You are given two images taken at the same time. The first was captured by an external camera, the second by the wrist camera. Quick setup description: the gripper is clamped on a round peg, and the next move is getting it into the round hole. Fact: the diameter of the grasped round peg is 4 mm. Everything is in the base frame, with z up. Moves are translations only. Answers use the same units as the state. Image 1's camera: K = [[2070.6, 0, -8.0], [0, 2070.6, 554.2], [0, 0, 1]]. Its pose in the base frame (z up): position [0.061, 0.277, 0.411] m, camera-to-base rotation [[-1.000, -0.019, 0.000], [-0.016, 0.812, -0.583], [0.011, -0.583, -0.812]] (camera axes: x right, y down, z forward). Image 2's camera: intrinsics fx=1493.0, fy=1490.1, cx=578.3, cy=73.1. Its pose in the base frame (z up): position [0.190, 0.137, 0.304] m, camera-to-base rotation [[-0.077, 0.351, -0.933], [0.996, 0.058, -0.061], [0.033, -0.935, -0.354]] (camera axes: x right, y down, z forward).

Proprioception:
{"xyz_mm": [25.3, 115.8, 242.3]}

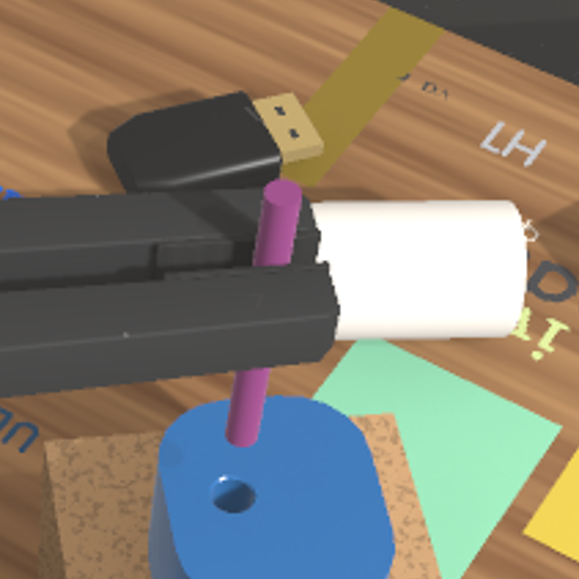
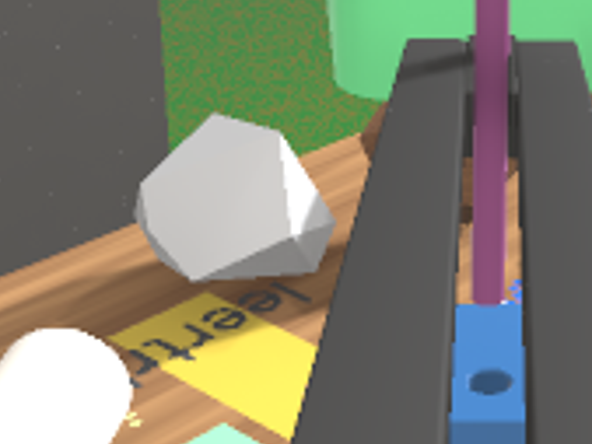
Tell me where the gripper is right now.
[25.3, 115.8, 242.3]
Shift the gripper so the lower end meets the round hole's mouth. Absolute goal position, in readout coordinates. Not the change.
[25.2, 116.1, 230.5]
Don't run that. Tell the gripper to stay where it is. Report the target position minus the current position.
[0.0, 0.0, 0.0]
